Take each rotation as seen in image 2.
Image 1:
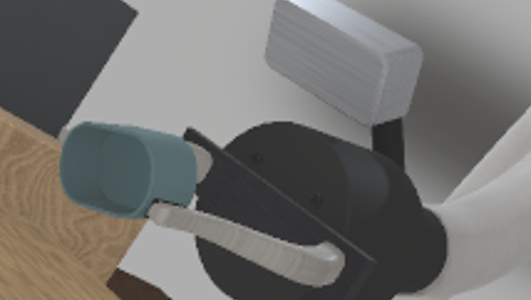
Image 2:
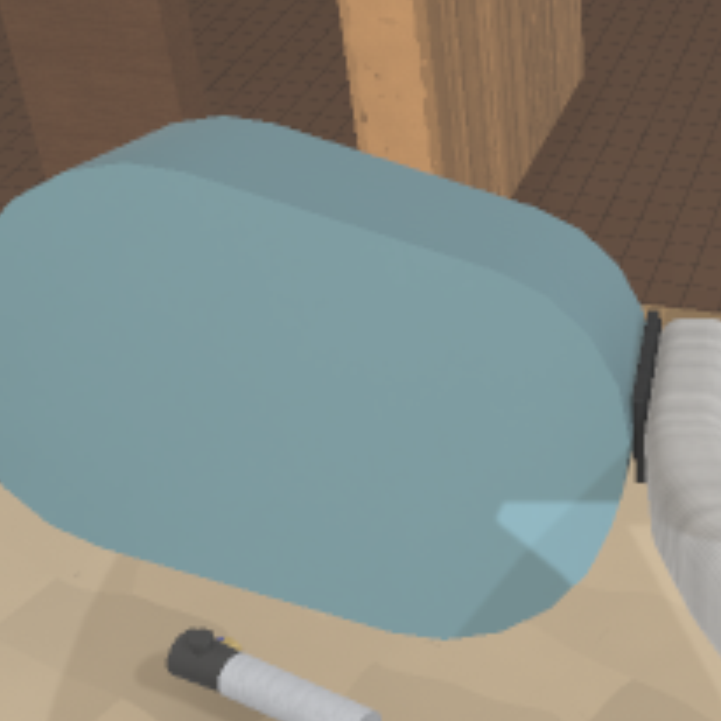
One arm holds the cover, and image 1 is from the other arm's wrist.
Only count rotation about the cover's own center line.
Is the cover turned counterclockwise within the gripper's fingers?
no
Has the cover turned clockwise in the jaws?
yes
